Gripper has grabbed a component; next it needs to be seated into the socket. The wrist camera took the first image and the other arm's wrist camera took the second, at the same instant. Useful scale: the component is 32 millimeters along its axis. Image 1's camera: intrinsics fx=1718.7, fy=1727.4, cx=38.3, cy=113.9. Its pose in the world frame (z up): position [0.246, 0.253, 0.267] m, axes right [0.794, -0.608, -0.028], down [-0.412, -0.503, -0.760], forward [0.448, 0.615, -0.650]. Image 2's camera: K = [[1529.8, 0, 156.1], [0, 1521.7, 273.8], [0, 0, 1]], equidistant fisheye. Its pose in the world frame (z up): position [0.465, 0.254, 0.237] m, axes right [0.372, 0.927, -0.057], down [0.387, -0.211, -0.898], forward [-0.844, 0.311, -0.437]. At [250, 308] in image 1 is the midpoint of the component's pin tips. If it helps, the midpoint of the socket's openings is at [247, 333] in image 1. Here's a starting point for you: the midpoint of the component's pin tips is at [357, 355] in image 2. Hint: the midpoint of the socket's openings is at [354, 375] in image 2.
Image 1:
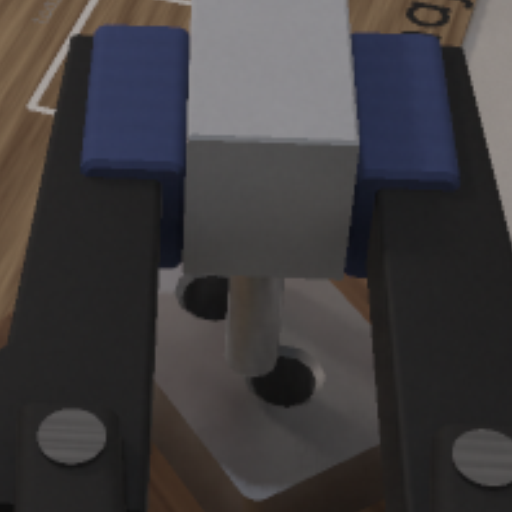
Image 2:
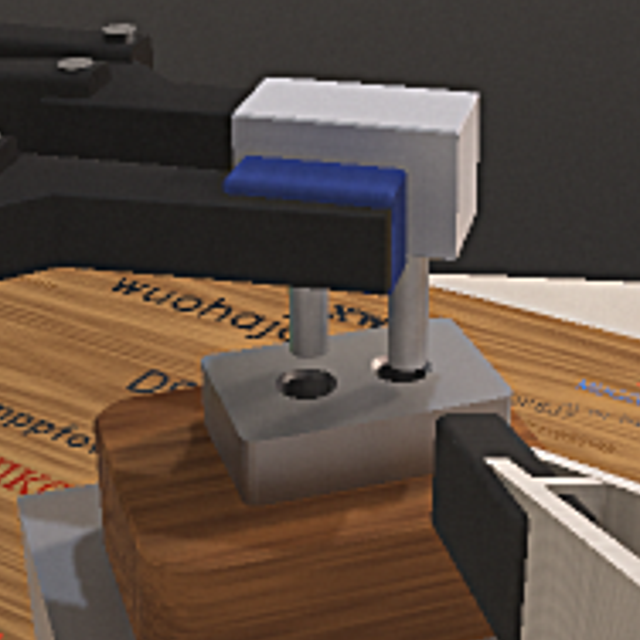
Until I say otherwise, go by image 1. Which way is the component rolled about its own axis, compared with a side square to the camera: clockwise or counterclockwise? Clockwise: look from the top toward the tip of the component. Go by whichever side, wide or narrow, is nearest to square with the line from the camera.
Counterclockwise
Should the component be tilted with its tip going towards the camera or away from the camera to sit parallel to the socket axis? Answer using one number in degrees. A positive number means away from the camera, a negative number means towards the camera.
0
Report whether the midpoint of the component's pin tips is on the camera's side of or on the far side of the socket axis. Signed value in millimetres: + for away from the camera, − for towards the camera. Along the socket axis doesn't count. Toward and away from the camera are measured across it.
0.4
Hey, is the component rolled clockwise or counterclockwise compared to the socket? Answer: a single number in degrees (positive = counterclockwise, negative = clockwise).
-33
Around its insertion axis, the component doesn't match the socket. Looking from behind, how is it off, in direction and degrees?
Clockwise by 33°
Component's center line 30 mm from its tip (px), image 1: [269, 55]
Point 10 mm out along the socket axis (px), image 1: [253, 257]
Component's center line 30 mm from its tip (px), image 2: [357, 117]
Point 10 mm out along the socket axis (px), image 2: [354, 301]
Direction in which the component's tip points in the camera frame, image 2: [0.06, 0.90, 0.44]
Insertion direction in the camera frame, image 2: [0.06, 0.90, 0.44]
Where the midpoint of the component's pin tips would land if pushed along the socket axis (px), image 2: [357, 376]
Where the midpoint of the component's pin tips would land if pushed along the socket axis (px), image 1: [248, 329]
